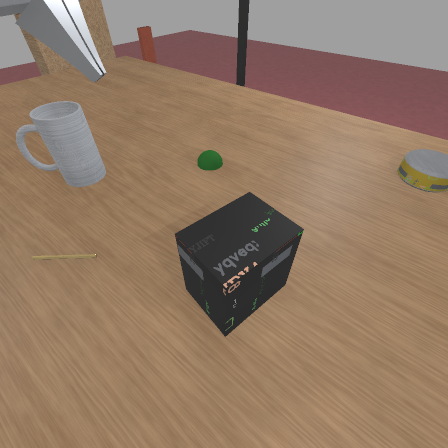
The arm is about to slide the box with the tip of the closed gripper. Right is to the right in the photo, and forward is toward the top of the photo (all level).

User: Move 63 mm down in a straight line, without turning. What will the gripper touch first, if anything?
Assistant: Nothing
